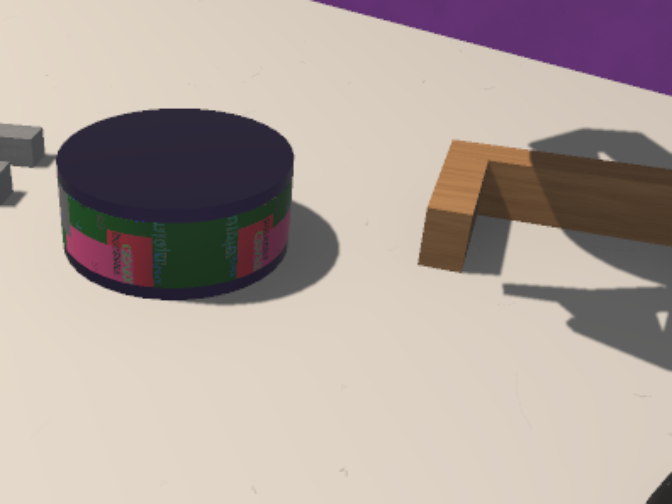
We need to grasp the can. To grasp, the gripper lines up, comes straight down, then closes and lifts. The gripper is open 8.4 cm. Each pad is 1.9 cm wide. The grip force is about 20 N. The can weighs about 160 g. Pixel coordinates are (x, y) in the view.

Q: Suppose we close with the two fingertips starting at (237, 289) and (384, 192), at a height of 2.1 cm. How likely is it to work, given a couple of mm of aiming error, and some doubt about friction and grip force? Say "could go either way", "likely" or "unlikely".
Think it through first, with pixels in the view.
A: Way in: clear.
Between the pads: nothing. They close 0.7 cm to the side of it.
Answer: unlikely
